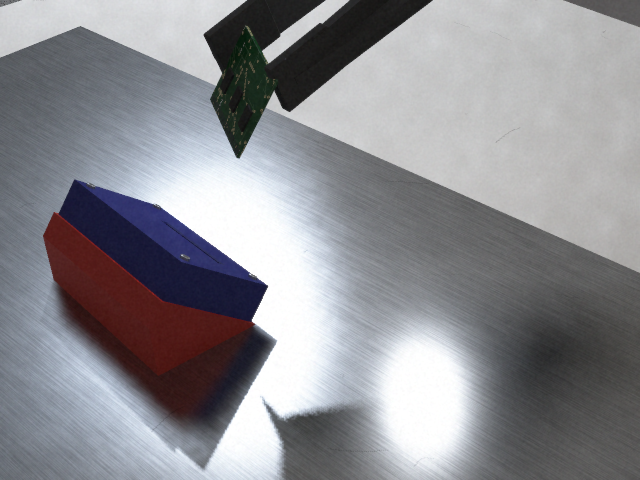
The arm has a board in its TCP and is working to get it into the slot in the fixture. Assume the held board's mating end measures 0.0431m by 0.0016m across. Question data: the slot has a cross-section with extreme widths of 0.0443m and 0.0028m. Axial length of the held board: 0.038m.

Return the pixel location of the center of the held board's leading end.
(224, 128)
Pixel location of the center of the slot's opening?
(192, 242)
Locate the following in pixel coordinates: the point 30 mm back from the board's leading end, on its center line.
(253, 68)
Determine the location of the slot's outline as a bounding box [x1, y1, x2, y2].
[162, 221, 223, 264]
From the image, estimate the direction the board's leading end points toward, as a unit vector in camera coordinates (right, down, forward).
[-0.44, 0.76, 0.48]
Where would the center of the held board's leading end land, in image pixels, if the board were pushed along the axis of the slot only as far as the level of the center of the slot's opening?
(172, 236)
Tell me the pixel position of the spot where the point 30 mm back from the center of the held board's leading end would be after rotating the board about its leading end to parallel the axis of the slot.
(255, 63)
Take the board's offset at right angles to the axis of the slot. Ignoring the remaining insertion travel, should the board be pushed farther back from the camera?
Yes.
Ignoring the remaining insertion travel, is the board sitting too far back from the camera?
No.
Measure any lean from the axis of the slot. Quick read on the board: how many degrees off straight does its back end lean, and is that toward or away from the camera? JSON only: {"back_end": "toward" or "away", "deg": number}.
{"back_end": "toward", "deg": 22}
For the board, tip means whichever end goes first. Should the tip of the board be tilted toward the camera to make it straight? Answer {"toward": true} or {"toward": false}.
{"toward": true}
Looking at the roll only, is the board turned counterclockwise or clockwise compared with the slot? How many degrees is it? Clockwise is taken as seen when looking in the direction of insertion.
Clockwise, 12°
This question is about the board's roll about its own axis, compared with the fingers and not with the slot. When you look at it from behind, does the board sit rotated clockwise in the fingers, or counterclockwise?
clockwise
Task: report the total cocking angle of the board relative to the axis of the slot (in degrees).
22°
